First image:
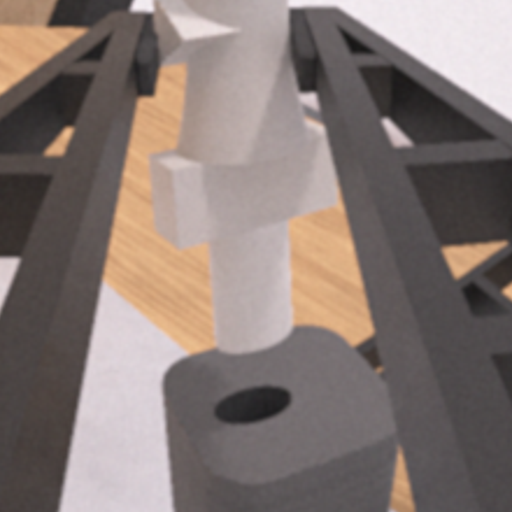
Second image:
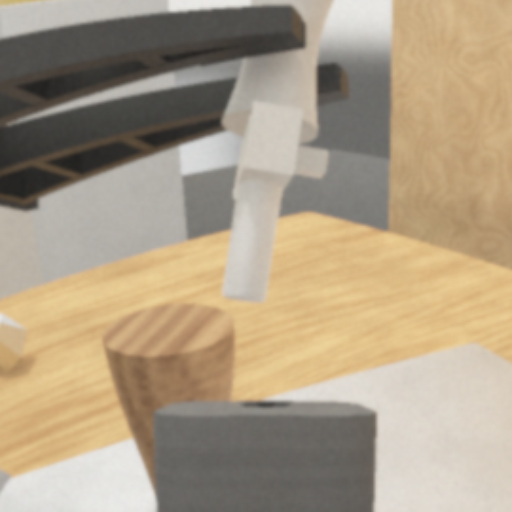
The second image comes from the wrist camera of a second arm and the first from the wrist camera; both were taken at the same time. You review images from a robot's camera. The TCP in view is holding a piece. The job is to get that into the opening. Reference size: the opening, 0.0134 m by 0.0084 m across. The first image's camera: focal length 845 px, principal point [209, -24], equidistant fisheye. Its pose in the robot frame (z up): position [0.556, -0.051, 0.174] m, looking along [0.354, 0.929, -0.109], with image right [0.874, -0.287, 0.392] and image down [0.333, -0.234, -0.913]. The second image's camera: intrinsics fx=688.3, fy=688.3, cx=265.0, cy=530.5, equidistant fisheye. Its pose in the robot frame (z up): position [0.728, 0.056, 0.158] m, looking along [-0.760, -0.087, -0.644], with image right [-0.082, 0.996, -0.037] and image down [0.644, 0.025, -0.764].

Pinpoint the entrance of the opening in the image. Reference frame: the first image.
[253, 404]

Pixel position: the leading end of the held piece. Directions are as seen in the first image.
[254, 337]

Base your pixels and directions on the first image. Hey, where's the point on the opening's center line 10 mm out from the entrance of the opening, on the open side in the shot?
[253, 359]

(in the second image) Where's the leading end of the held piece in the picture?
[243, 299]

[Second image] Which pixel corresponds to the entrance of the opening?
[265, 404]

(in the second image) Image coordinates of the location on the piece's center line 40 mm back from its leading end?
[277, 78]

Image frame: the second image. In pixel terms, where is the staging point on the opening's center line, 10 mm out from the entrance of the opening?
[265, 344]

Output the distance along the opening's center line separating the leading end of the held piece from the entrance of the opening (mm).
18 mm

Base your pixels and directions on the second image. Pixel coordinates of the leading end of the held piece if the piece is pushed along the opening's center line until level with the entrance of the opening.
[243, 404]

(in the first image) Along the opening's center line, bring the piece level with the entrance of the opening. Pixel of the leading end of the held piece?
[254, 421]

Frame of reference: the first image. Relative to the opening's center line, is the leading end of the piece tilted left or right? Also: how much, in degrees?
right, 2°

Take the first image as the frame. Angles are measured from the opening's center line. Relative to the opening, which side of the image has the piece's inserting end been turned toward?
Right

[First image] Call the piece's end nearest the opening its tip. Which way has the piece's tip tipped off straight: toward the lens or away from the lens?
Toward the lens, by 8°.

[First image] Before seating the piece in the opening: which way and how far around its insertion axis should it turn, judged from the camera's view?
clockwise 6°

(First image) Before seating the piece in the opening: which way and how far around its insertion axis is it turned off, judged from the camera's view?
counterclockwise 6°

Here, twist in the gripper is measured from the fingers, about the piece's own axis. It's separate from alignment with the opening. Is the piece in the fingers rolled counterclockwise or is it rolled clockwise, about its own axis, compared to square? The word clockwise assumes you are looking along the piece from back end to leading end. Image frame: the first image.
counterclockwise

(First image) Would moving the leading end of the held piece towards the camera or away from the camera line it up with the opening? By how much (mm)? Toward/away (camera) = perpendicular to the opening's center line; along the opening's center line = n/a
away, 4 mm

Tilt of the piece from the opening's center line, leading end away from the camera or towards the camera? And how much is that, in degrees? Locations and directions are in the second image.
away, 1°
